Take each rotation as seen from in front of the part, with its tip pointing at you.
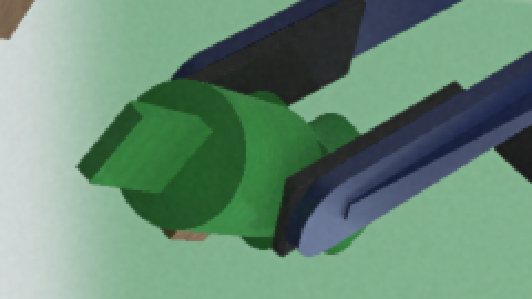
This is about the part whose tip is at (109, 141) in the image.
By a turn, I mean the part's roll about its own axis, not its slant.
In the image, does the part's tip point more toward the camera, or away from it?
Toward
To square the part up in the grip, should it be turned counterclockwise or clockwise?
Counterclockwise
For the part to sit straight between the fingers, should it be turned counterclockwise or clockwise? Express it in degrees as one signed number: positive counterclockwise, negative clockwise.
+6
